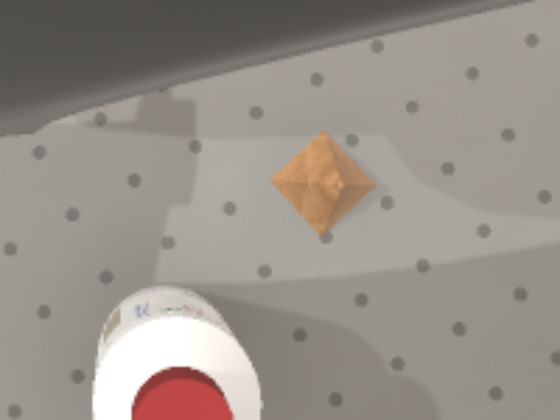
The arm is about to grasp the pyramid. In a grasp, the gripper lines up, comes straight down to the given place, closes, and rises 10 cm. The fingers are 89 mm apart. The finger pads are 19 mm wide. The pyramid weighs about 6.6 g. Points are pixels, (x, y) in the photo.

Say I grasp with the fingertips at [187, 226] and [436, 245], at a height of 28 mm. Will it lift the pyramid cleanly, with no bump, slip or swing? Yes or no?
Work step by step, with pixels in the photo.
Way in: clear.
Between the pads: nothing. They close 4 mm to the side of it.
Answer: No
